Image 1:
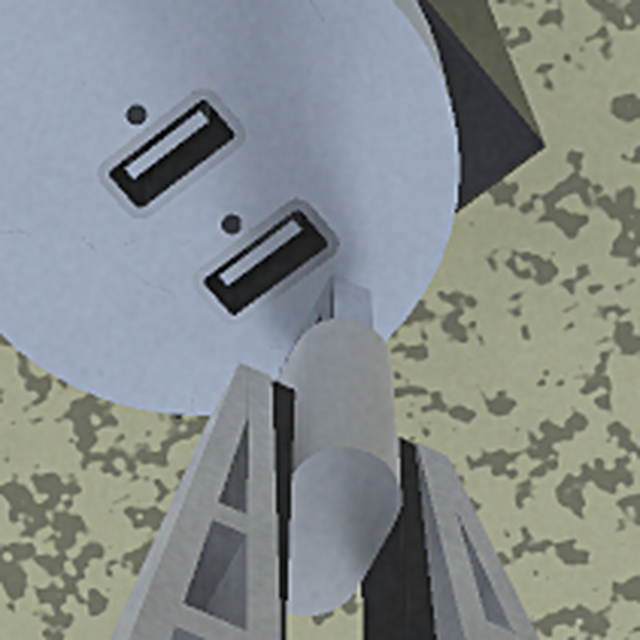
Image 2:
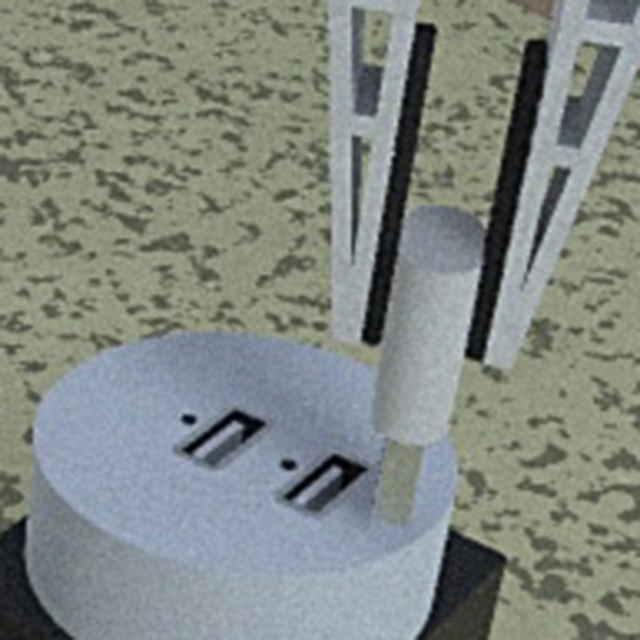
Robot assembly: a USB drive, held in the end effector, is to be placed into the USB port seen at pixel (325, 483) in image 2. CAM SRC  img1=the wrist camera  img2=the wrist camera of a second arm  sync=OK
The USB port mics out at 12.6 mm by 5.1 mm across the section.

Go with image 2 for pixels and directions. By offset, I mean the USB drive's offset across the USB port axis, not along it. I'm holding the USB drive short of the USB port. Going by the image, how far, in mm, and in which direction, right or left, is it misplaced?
8.2 mm, right
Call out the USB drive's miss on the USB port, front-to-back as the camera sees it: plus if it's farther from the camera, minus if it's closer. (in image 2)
-3.0 mm
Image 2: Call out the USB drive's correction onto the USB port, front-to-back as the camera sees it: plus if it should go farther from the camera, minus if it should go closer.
+3.0 mm
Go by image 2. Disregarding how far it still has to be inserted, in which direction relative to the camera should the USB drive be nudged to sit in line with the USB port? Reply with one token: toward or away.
away
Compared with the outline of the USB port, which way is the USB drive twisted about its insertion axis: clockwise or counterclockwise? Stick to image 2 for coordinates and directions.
It's twisted counterclockwise.
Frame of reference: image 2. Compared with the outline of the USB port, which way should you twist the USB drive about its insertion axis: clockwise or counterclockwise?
Twist it clockwise.
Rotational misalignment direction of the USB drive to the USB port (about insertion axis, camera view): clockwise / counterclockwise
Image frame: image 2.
counterclockwise
